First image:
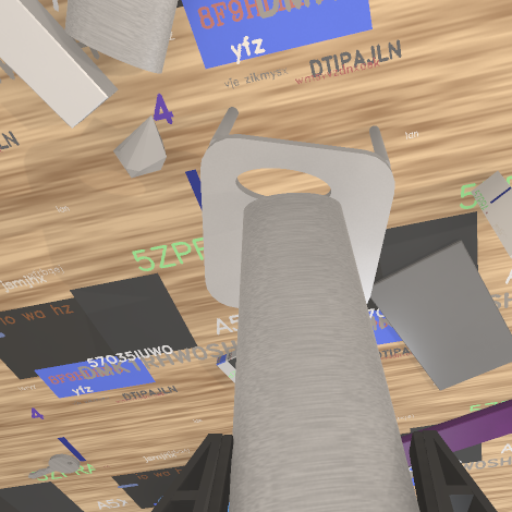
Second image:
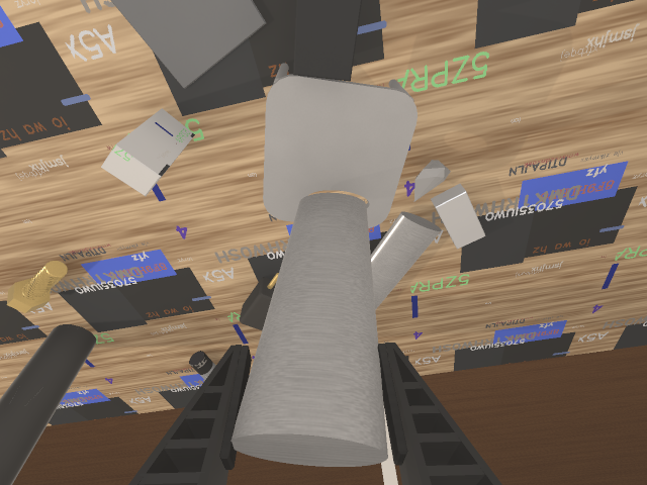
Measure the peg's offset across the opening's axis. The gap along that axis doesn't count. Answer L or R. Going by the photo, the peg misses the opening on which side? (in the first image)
R

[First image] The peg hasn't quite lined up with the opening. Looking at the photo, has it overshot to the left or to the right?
It has overshot to the right.

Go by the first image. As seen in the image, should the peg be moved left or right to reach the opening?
Left

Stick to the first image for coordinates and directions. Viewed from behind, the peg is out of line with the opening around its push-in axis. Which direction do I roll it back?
Clockwise

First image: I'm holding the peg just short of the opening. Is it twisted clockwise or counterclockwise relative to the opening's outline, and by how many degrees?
Counterclockwise, 7.0 degrees.

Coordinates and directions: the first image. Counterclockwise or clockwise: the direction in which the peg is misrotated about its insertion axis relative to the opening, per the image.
counterclockwise

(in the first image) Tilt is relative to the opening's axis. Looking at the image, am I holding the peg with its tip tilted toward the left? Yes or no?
Yes

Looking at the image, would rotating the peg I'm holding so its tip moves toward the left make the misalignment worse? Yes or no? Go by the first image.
Yes

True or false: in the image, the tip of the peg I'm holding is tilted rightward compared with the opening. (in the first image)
False

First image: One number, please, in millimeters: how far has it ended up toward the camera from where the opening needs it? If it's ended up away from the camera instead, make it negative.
-3.8 mm

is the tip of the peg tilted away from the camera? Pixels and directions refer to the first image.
no

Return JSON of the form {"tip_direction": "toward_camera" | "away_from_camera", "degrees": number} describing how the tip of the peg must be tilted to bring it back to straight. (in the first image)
{"tip_direction": "away_from_camera", "degrees": 3.0}
